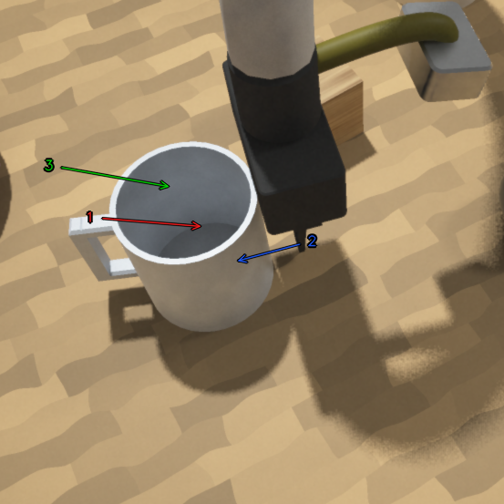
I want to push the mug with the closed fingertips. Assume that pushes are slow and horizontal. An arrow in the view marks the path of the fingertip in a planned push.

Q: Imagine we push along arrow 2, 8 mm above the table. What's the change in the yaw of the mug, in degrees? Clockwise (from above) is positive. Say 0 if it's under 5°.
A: 0
